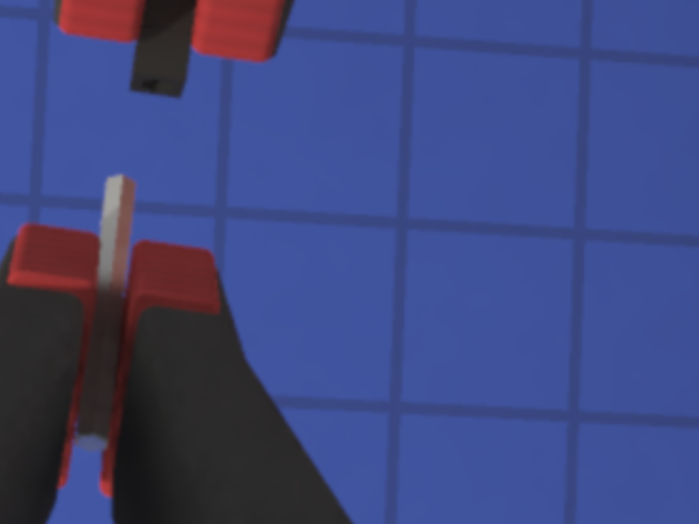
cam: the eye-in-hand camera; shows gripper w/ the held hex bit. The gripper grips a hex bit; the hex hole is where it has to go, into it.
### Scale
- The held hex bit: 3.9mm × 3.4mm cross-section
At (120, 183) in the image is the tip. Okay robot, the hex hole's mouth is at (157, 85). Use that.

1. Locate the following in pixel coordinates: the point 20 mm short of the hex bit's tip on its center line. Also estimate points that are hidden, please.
(105, 322)
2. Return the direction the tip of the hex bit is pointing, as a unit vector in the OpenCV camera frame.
[0.11, -0.82, 0.56]
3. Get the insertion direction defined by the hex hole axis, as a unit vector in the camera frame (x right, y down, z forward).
[0.14, -0.98, 0.17]
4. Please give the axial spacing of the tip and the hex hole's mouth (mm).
11.7 mm
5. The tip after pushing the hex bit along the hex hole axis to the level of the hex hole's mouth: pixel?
(134, 89)
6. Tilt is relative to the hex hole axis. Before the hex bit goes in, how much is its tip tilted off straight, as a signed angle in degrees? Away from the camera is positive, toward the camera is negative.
+24°
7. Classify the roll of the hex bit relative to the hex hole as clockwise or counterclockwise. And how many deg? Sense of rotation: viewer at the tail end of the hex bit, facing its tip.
Unclear from this view: probably between 21° clockwise and 14° counterclockwise. A closer look or another angle would help.
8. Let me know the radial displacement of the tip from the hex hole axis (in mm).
3.5 mm
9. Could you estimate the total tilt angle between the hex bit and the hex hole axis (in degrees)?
24°
